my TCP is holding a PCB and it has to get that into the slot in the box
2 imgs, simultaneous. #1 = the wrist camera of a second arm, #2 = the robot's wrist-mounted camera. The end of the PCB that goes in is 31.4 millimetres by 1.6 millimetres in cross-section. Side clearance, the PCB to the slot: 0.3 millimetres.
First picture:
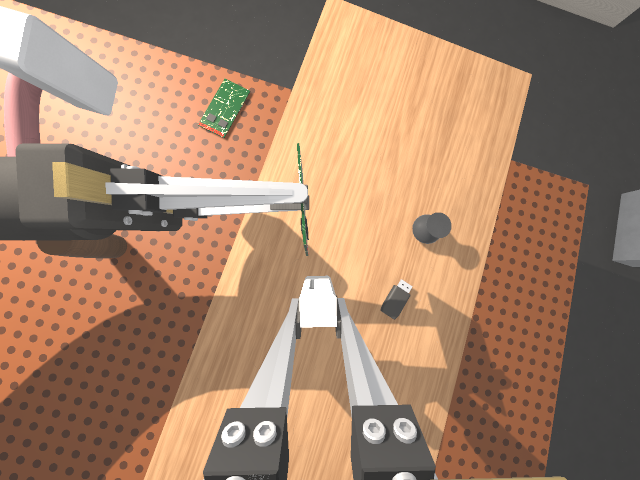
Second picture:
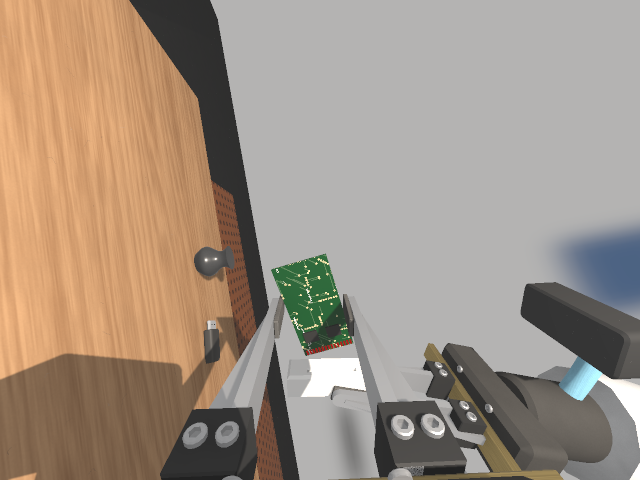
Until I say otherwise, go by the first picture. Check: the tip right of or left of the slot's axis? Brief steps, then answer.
Tip at (306,251), slot at (312,283)
Gap along the axis ≈ 19.3 mm
Pushed straight in, it lands at (306,283)
Its miss has a component of 5.7 px left
Scale that way ≈ 1.66 px/mm
Offset = 5.7 / 1.66 = 3.4 mm
Final answer: Left
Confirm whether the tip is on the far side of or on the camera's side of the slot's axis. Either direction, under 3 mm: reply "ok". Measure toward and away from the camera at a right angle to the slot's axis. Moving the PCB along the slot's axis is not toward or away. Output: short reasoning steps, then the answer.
The first picture: tip at (306,251), slot at (312,283)
The second picture: tip at (329,349), slot at (331,369)
Let g be the gap along the axis, d the offset away from the first picture's camera, and s the offset to the right in the first picture
s ≈ -3.4 mm
In the first picture it looks 19.3 mm out along the axis: 0.98 g + 0.19 d = 19.3
In the second picture it looks -1.4 mm across the axis (right is positive): -0.99 d - 0.1 s = -1.4
Solving: g = 19.4 mm, d = 1.8 mm
Final answer: ok
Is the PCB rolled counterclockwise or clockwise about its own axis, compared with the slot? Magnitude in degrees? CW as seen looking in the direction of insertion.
1 deg counterclockwise
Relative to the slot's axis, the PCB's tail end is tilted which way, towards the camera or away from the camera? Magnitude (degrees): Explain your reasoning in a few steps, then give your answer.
If it were straight, the PCB would be seen about 86° from end-on
It's seen about 102° from end-on
Its tail end leans 102 - 86 = 16° away from the camera, so its tip points towards the camera
Final answer: 16 deg away
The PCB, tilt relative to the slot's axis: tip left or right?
Right
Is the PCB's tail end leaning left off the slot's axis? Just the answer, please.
Yes
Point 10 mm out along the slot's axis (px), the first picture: (312,266)
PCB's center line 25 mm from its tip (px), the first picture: (303,212)
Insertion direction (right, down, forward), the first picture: [0.01, 1.00, 0.05]
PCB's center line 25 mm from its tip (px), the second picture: (318,317)
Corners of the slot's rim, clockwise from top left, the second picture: (307,369), (355,368), (355,370), (307,371)
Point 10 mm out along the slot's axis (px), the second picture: (331,357)
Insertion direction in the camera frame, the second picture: [0.01, 0.96, 0.28]
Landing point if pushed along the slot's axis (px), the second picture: (329,373)
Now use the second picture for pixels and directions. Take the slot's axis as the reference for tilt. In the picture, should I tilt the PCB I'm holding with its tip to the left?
Yes
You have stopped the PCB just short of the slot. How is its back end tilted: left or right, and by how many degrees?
Left, 16°
